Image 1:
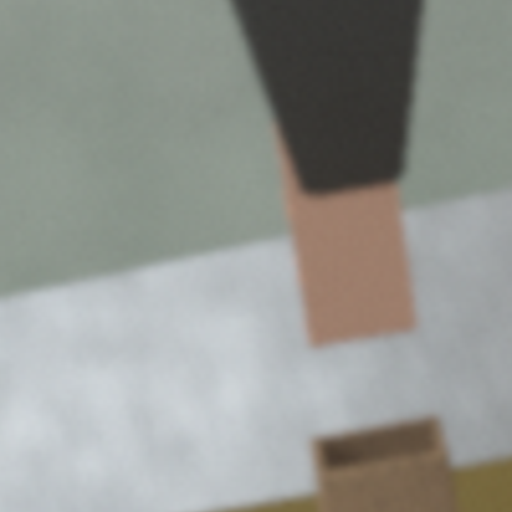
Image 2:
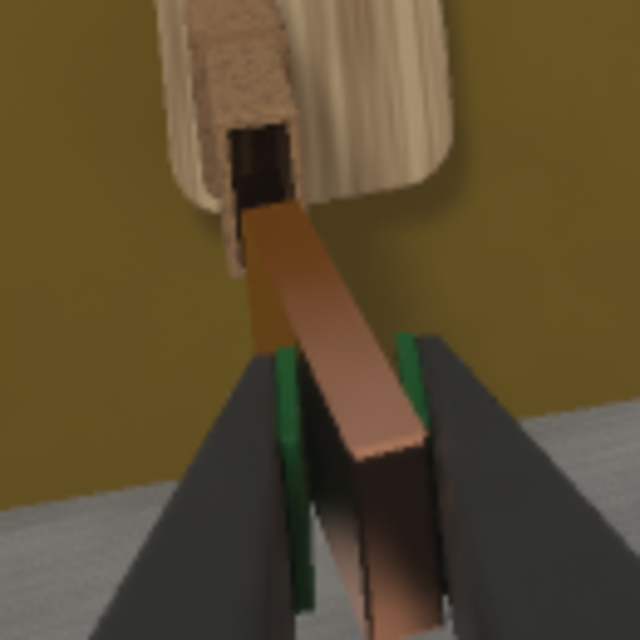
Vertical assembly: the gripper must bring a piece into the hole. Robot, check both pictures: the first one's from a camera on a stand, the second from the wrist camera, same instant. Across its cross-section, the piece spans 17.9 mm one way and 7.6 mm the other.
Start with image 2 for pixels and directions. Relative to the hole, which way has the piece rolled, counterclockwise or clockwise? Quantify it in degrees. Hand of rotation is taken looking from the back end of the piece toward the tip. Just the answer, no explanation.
0 degrees
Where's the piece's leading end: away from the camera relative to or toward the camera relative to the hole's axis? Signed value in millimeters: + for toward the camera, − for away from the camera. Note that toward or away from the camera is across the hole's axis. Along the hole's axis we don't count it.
+0.2
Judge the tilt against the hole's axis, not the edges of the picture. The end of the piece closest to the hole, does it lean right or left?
It leans left.
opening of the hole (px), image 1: (378, 445)
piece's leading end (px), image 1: (361, 330)
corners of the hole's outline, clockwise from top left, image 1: (319, 440), (431, 419), (439, 450), (326, 471)
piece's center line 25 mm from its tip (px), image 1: (341, 196)
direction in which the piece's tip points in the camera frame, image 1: [0.09, 0.87, 0.48]
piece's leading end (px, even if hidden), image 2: (275, 274)
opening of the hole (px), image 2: (264, 194)
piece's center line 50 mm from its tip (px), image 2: (383, 508)
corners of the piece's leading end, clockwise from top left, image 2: (244, 213), (292, 203), (305, 336), (257, 347)
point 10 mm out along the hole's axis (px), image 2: (270, 224)
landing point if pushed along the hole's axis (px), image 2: (258, 194)
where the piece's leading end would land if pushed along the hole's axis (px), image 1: (378, 448)
